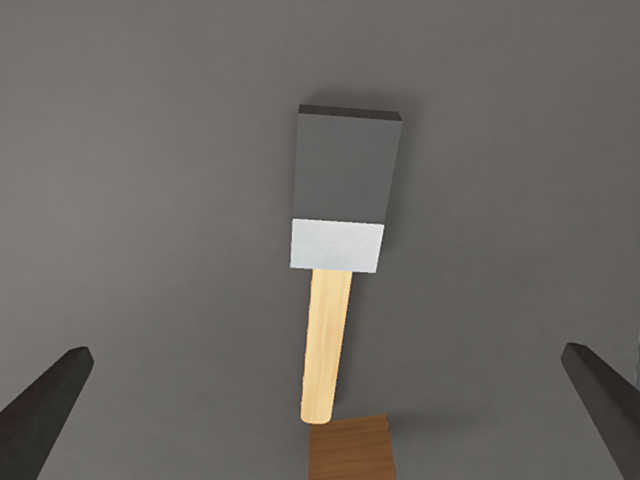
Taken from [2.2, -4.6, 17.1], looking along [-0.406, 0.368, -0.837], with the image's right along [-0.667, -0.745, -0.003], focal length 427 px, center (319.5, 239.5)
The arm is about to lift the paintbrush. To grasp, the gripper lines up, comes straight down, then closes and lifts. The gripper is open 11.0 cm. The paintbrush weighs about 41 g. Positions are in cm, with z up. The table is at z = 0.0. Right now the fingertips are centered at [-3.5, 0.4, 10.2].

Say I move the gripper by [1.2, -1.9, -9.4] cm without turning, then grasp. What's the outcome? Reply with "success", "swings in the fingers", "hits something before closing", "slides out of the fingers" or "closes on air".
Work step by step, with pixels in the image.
Open fingertips: [200, 130] and [482, 126]
Their height above the table: 0.7 cm
Way in: clear.
The fingers overlap it by 0.5 cm from their tips.
Width at the pads: 3.9 cm
Once gripped, the pads press on it head-on.
Weight: about 41 g
Center of mass: [331, 273], 7.2 cm horizontally from the middle of where it's gripped
The pads can hold that.
Answer: success

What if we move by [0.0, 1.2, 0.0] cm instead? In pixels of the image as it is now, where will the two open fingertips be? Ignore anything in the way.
[64, 376] and [516, 373]
